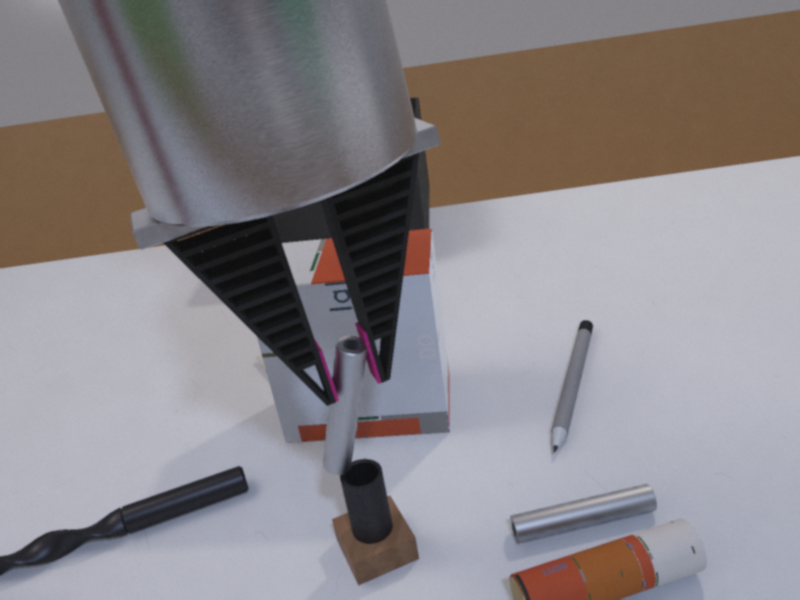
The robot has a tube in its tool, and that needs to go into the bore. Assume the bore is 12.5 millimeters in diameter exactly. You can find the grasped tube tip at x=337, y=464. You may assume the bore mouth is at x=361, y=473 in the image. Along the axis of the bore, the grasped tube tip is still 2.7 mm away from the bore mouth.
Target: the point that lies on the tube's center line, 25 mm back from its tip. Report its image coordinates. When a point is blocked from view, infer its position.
x=343, y=413

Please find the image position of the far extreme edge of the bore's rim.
x=358, y=462

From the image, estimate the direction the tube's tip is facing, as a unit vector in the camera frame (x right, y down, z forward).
[-0.13, 0.83, 0.54]

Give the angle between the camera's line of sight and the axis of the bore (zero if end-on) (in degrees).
49

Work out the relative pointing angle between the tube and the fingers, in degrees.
22

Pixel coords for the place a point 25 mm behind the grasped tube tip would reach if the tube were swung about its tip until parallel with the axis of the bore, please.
x=324, y=410

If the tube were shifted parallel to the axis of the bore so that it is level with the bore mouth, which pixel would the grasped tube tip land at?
x=338, y=470

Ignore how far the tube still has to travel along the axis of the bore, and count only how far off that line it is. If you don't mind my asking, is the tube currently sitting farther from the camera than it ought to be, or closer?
farther

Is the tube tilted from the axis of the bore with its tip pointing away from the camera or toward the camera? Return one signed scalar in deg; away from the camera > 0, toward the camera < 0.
7

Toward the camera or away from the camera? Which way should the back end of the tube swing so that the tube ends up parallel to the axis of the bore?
away

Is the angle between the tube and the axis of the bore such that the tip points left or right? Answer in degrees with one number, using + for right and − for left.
-14

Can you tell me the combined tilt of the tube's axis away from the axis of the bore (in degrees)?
16
